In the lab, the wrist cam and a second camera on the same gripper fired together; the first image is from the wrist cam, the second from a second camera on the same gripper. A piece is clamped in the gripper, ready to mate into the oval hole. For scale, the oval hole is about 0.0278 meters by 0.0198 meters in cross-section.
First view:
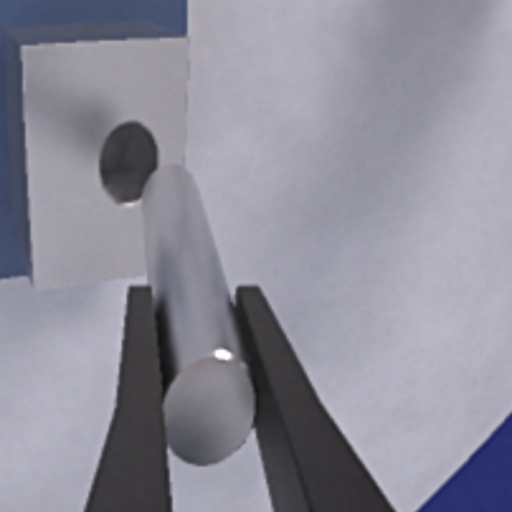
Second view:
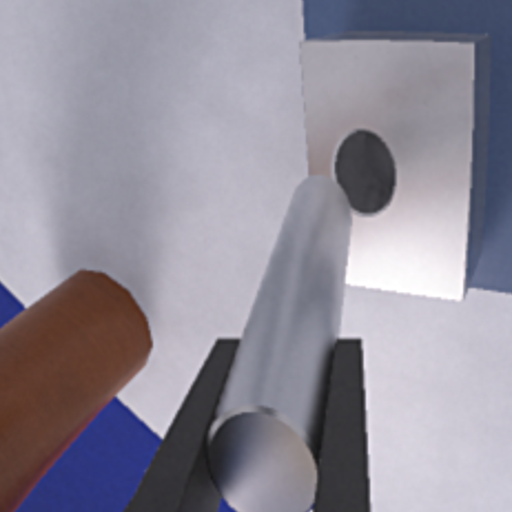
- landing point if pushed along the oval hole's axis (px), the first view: [129, 161]
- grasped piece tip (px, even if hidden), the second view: [320, 217]
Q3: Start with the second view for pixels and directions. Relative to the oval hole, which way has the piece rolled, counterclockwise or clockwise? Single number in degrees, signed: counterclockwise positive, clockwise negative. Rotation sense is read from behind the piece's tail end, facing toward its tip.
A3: 0
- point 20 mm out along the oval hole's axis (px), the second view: [341, 194]
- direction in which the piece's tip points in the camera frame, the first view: [0.00, -0.47, 0.88]
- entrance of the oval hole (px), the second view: [363, 174]
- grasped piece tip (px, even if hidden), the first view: [170, 204]
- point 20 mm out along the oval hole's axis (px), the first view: [151, 186]
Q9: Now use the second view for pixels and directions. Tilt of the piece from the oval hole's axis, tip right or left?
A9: left
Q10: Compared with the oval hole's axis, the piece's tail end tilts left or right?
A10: right
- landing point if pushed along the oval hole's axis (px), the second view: [364, 176]
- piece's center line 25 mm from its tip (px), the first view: [178, 243]
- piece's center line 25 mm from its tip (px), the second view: [310, 260]
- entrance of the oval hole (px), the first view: [130, 164]
